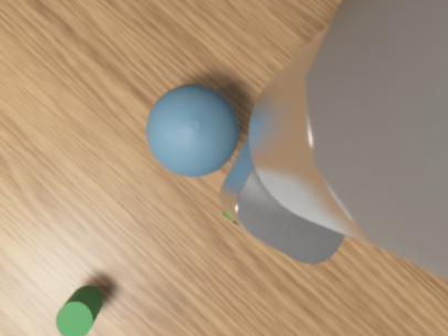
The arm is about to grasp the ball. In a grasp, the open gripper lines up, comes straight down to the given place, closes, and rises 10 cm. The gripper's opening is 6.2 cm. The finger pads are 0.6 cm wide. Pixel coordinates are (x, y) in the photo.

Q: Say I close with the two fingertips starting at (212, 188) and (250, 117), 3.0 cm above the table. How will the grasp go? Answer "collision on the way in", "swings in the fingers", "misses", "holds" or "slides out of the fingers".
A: slides out of the fingers
